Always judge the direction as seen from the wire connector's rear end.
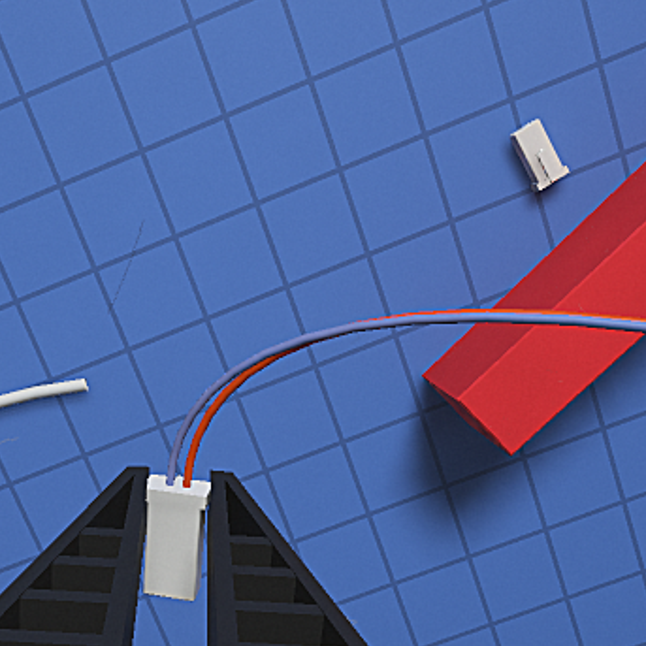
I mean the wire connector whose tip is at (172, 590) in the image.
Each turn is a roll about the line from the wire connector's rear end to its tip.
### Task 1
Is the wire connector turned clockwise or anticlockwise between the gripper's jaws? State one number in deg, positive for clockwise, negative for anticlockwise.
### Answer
+12
